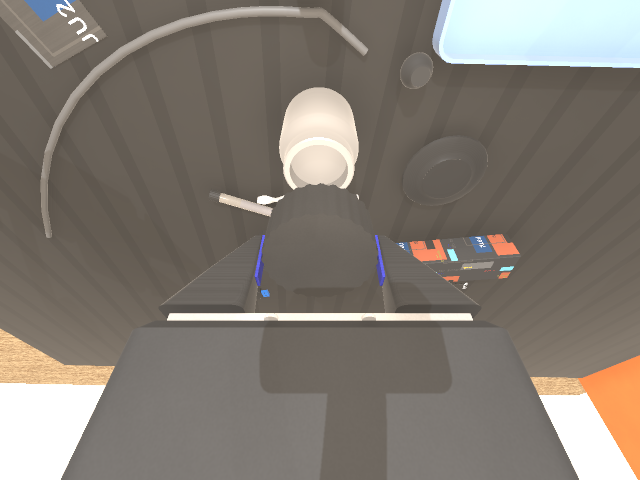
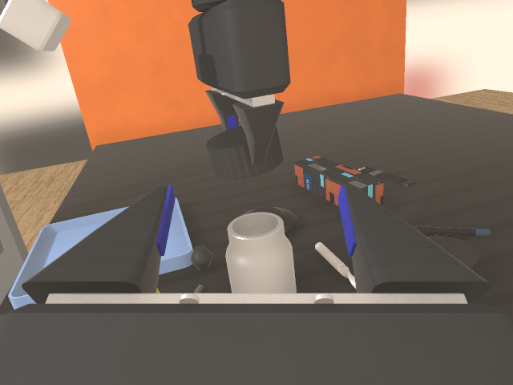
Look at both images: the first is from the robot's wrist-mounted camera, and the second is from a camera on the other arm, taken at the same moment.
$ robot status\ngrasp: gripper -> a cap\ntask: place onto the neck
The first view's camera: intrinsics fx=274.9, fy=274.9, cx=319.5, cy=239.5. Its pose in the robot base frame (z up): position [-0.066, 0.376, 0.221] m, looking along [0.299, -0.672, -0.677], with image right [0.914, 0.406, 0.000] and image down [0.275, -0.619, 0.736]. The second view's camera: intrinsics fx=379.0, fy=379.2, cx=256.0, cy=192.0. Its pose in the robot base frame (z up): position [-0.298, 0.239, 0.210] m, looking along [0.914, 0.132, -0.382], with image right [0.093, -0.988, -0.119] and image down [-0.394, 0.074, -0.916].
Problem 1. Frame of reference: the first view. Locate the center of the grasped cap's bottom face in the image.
(320, 228)
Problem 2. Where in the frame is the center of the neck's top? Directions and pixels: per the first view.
(318, 171)
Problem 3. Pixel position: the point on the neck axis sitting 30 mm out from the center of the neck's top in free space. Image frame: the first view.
(318, 201)
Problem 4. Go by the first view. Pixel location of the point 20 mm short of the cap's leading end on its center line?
(319, 254)
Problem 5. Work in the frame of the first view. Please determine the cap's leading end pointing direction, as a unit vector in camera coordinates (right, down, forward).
[0.01, -0.65, 0.76]
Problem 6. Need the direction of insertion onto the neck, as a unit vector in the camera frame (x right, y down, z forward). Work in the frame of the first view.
[0.00, -0.74, 0.68]
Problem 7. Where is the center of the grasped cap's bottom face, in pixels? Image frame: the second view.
(248, 165)
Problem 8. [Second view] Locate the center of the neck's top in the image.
(255, 224)
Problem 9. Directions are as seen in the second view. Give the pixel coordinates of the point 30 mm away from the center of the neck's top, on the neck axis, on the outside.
(250, 190)
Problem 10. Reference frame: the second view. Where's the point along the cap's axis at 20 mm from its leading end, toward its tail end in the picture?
(242, 140)
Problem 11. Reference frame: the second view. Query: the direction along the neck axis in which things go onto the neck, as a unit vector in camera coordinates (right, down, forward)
[0.12, 0.92, 0.38]
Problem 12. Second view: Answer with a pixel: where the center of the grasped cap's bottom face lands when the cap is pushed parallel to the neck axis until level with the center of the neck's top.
(256, 223)
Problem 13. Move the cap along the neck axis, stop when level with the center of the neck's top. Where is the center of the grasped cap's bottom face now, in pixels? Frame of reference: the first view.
(320, 174)
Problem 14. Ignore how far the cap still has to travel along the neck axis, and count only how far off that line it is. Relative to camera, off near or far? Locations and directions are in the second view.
Far
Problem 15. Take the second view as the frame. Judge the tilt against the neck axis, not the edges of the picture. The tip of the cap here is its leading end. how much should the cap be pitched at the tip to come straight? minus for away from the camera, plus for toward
+2.0°
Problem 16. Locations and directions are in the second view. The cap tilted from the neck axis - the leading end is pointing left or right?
Right
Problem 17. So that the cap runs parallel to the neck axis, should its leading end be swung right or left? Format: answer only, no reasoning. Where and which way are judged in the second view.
Left
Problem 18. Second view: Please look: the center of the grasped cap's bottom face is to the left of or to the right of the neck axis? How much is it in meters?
Right, 0.001 m
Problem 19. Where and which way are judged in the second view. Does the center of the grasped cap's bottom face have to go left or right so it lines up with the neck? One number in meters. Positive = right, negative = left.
-0.001
